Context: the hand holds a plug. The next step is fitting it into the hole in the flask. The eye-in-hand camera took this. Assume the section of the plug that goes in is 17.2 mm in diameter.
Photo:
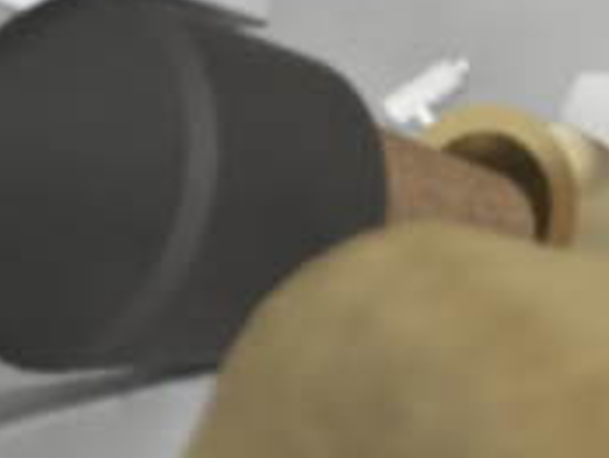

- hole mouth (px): x=480, y=208
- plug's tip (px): x=476, y=234
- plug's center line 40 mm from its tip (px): x=126, y=183
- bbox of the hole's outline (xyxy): [413, 130, 551, 286]
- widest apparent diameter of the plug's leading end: 129 px
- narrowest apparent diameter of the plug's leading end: 110 px

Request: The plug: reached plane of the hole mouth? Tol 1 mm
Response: yes
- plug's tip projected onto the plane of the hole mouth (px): x=479, y=234

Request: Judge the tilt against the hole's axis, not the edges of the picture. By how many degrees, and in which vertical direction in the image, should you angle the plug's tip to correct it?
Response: 3° up

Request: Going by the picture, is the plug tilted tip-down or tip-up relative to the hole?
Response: tip-down

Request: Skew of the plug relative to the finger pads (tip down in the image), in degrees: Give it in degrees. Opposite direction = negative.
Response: +5

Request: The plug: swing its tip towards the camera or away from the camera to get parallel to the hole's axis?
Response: away

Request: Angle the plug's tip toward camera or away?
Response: away
